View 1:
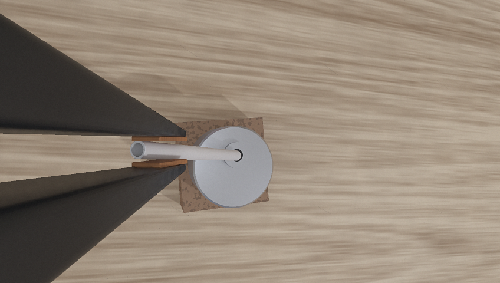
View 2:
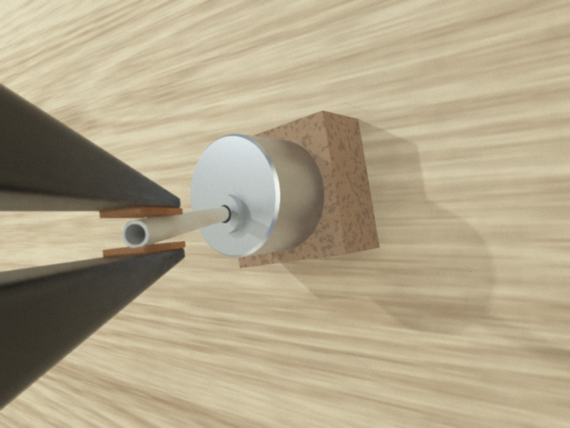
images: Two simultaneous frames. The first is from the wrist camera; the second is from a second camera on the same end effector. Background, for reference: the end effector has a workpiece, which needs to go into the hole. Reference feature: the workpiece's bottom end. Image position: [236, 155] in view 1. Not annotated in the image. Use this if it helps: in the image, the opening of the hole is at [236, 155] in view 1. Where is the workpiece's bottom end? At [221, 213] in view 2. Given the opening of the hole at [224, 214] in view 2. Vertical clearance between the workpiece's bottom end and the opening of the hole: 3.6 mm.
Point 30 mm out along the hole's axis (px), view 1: [247, 157]
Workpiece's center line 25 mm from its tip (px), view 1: [223, 154]
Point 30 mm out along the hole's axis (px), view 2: [177, 216]
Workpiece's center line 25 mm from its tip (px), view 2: [210, 216]
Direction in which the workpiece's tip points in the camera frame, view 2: [0.08, -0.05, 1.00]
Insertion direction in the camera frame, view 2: [0.62, -0.04, 0.78]
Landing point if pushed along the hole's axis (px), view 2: [226, 213]
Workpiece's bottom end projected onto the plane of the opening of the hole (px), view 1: [235, 155]
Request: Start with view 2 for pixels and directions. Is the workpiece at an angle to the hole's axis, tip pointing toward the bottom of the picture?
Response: No
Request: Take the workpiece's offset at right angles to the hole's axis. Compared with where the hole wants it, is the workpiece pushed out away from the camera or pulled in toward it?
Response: Pulled in
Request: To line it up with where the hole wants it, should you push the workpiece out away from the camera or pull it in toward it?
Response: Push out
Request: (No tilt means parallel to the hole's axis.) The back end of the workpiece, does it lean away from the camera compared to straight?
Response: No
